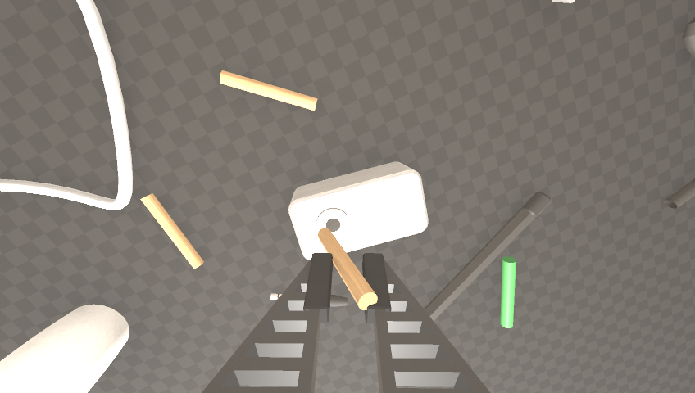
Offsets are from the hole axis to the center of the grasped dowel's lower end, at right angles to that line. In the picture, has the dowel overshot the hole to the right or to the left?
It has overshot to the left.

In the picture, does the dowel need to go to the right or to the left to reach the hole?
It needs to go to the right.

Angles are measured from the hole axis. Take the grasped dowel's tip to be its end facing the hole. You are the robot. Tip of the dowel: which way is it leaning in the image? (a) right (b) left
b

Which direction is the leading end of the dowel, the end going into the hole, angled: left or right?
left

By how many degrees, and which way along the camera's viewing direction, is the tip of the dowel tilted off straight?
4° toward the camera

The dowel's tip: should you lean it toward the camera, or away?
away
